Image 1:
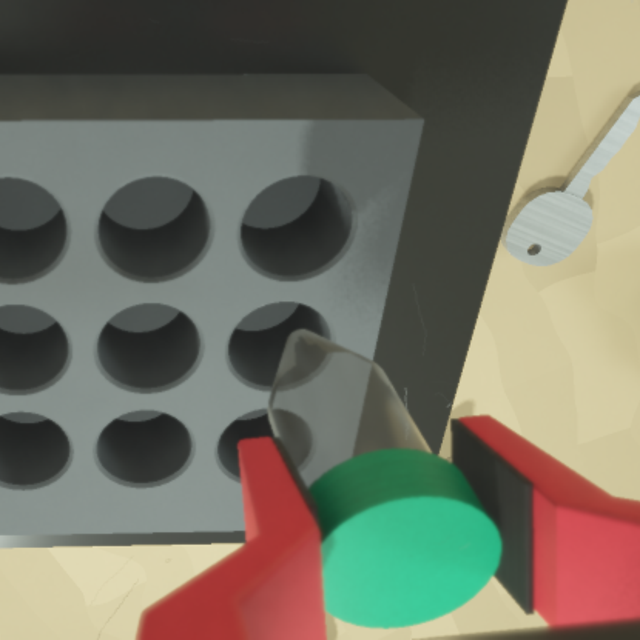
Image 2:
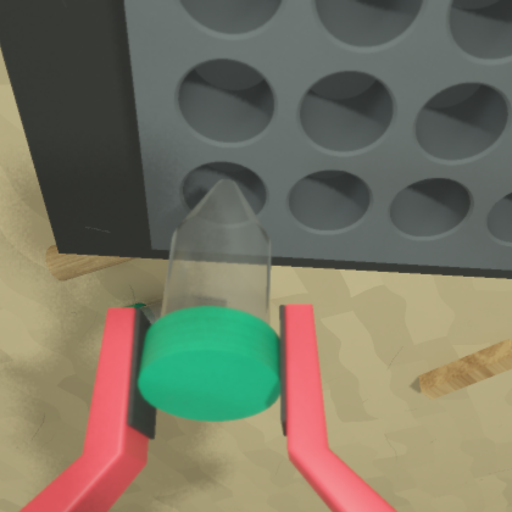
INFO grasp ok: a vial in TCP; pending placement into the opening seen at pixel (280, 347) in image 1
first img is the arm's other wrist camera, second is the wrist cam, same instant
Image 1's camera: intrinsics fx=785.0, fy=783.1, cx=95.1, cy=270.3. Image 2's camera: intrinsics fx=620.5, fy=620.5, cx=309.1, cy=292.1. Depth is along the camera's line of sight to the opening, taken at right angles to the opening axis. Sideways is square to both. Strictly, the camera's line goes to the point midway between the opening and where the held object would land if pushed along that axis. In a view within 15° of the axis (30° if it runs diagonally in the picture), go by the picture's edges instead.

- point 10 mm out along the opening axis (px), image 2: (224, 132)
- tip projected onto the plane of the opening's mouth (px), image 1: (282, 300)
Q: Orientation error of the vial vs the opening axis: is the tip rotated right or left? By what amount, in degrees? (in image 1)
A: 0°
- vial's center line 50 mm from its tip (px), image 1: (393, 542)
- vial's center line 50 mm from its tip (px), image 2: (212, 369)
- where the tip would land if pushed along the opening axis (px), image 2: (229, 147)
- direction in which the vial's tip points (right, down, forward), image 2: [-0.03, -0.78, 0.63]
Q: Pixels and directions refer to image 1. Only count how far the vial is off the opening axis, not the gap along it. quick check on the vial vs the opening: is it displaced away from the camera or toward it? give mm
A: toward the camera, 11 mm
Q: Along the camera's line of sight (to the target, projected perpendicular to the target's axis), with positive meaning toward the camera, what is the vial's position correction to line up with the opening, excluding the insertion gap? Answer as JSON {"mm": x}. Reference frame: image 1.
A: {"mm": -11}
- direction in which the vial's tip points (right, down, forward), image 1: [-0.03, -0.48, 0.88]
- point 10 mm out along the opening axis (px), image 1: (291, 374)
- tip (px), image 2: (226, 187)
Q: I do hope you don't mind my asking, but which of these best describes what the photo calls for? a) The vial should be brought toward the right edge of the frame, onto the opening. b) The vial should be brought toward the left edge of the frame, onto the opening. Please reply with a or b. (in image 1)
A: b
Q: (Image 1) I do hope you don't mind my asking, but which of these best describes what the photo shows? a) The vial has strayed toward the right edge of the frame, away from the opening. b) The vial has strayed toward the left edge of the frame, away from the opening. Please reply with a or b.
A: a
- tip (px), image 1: (300, 340)
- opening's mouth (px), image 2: (226, 106)
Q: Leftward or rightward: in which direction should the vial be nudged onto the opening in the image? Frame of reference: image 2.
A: Leftward
